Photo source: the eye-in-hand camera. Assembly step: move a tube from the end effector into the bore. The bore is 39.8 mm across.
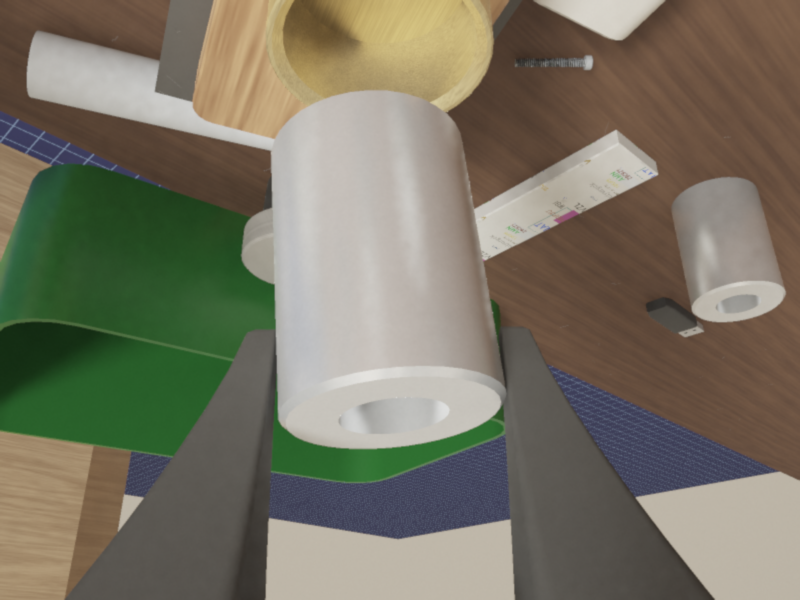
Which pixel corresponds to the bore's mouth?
(379, 53)
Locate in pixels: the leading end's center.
(367, 158)
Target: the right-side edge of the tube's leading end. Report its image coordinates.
(461, 153)
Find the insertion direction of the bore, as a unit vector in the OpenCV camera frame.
[-0.01, -0.89, 0.46]
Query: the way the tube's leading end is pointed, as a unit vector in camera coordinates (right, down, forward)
[-0.10, -0.89, 0.45]
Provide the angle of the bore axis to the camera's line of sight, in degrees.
44.1
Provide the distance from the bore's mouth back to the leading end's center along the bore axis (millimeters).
26.4
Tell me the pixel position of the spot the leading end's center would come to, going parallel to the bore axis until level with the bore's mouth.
(369, 55)
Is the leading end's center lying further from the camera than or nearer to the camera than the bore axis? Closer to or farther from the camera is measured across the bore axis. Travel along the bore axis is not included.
further
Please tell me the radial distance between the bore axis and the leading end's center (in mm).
2.2
